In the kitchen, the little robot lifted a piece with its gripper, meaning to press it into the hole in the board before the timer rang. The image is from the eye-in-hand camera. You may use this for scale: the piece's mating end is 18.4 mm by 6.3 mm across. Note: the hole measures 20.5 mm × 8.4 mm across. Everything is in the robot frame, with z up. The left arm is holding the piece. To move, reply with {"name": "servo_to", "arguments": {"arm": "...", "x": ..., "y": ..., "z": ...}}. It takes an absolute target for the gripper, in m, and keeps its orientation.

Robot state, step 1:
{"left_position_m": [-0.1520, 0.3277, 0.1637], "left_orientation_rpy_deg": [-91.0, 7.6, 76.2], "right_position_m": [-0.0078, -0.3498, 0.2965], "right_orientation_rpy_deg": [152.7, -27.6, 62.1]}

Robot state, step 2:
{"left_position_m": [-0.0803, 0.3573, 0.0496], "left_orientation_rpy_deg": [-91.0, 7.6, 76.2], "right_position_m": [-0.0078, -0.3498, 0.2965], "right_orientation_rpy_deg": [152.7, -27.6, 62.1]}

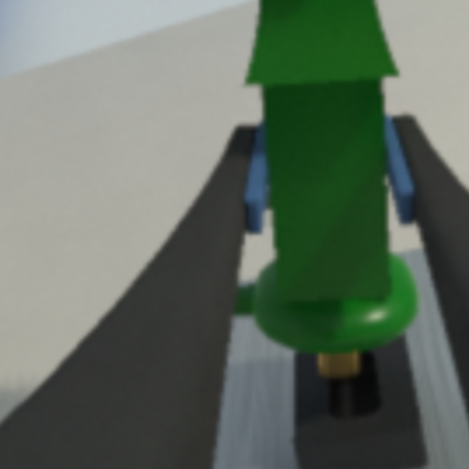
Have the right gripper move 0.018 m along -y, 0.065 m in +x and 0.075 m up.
{"name": "servo_to", "arguments": {"arm": "right", "x": 0.0572, "y": -0.3678, "z": 0.3715}}
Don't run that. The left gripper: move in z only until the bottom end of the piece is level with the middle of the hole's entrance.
{"name": "servo_to", "arguments": {"arm": "left", "x": -0.0803, "y": 0.3573, "z": 0.0461}}
